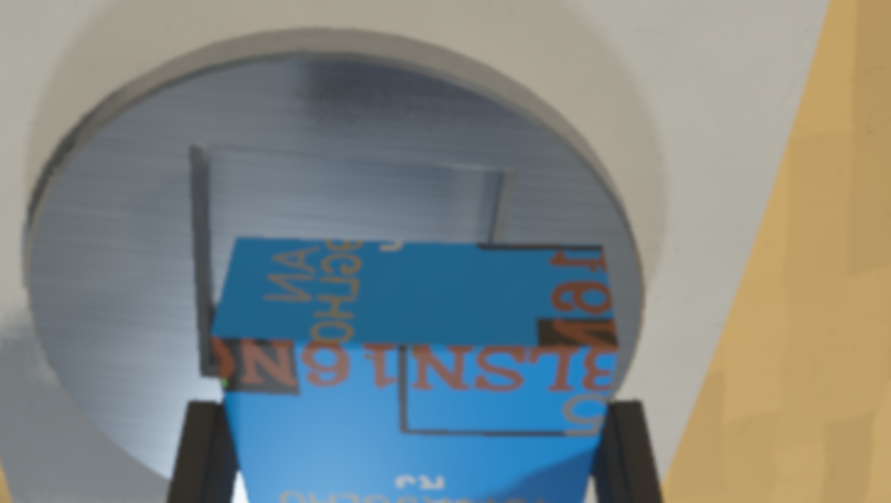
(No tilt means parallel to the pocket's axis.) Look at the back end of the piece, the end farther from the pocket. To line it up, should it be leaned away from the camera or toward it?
Toward it

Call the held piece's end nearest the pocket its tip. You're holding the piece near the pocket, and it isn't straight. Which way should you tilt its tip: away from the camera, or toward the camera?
away

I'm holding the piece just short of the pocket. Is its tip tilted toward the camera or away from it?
Toward the camera.

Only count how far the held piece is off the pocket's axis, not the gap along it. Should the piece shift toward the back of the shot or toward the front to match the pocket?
Toward the back

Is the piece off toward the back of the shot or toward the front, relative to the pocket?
Toward the front

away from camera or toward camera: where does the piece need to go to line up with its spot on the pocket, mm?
away from camera, 9.6 mm

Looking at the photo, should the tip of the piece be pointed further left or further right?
It should be pointed further left.

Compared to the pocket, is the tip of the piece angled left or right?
Right.

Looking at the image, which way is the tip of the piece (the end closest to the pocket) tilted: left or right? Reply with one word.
right

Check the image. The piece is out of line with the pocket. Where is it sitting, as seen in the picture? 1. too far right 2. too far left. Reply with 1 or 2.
1

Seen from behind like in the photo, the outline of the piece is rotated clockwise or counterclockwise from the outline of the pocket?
counterclockwise

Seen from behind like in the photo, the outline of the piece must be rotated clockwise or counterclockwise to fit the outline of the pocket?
clockwise
